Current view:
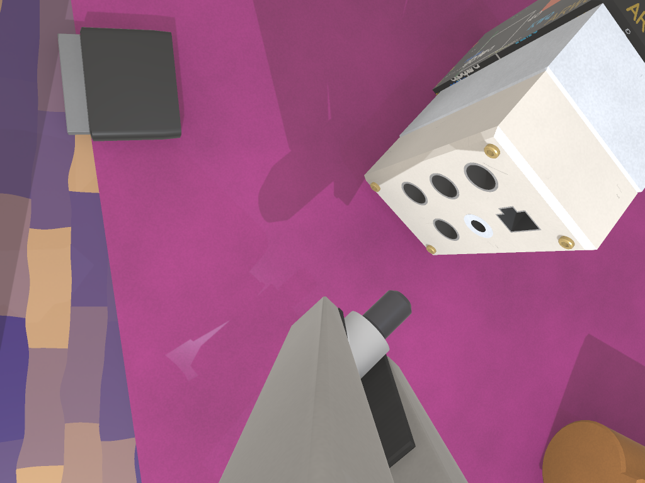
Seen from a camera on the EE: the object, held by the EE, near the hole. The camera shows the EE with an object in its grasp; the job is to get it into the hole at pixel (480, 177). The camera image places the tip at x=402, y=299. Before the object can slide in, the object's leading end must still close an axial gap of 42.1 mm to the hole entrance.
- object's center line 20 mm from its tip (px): x=355, y=345
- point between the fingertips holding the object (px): x=345, y=345
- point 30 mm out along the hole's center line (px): x=420, y=248
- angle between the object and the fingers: 66°
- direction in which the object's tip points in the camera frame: [0.72, -0.63, 0.27]
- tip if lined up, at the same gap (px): x=394, y=278
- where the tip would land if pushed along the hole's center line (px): x=483, y=201

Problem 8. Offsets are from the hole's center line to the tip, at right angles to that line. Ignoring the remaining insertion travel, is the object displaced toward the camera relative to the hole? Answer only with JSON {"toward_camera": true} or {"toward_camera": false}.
{"toward_camera": false}

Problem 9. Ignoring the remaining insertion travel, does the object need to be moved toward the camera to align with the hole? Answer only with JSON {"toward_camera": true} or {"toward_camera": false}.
{"toward_camera": true}

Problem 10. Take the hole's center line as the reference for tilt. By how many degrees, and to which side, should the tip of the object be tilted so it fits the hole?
6° to the left

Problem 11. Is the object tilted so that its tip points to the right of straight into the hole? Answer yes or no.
yes
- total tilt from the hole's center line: 6°
